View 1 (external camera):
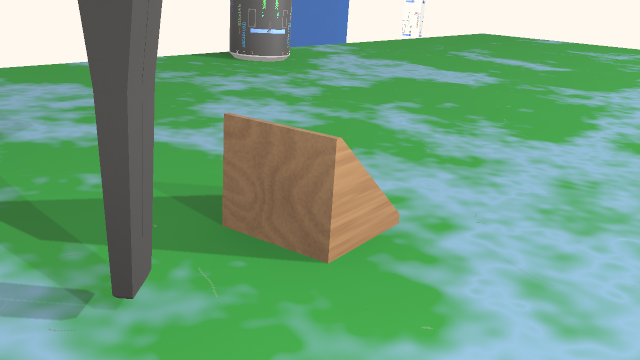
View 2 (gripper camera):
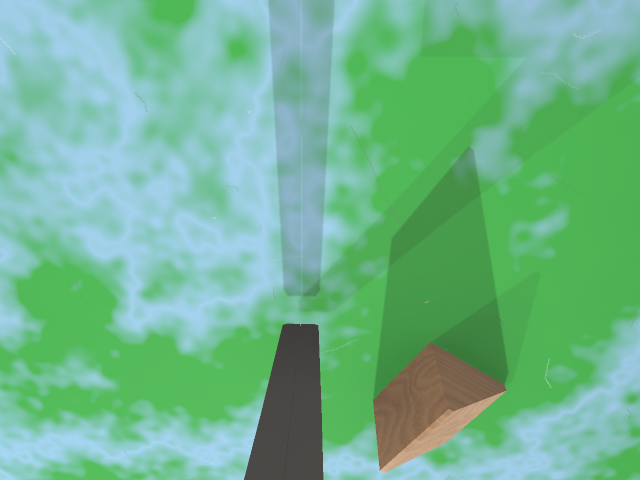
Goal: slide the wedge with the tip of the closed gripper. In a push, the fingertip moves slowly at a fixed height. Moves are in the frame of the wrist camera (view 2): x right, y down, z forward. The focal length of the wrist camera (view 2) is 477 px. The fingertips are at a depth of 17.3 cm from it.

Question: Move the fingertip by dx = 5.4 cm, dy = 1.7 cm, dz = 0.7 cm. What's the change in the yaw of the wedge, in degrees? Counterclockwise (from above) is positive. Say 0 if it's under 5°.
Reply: -33

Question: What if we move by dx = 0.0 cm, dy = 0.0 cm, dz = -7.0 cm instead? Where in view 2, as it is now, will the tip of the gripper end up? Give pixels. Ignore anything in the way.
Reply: (287, 387)

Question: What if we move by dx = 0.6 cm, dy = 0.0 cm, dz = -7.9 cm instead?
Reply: (315, 401)
